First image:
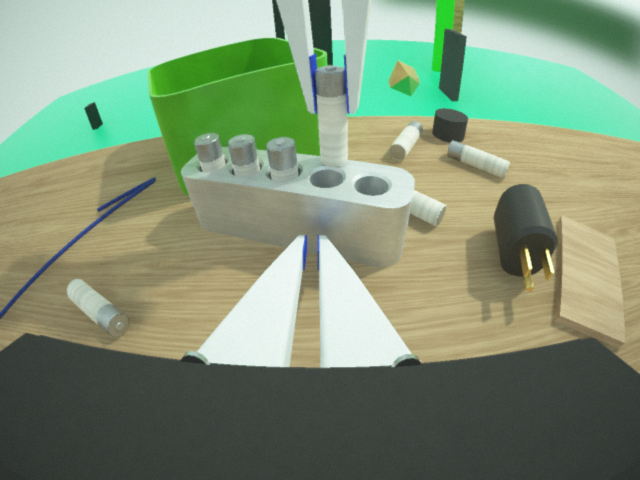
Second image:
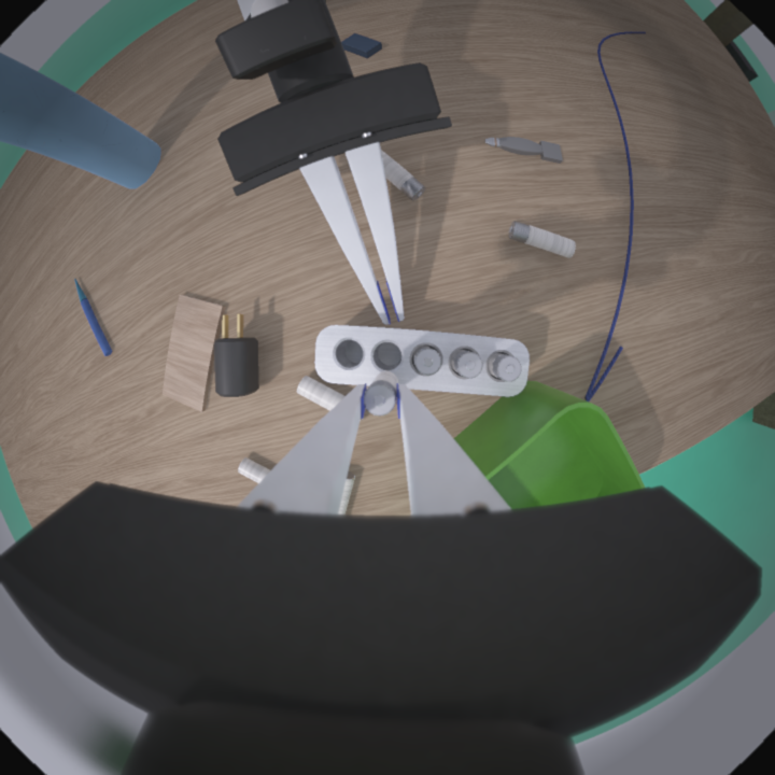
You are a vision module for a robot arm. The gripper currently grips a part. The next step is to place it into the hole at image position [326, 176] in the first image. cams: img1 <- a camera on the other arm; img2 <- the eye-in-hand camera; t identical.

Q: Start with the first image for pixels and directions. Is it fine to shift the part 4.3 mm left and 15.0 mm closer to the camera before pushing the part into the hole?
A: Yes. It's already straight, so go ahead.
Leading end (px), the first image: (334, 160)
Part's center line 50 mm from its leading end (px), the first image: (330, 69)
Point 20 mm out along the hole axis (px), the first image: (324, 140)
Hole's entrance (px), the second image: (387, 356)
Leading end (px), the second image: (386, 383)
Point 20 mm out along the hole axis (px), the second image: (385, 359)
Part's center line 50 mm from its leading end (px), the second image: (379, 400)
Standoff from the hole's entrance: 0.1 mm
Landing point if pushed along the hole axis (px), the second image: (386, 382)
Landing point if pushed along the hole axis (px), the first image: (334, 160)
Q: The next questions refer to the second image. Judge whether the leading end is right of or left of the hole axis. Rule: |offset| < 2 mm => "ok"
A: ok
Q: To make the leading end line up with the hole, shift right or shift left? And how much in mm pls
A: Right, 0.5 mm
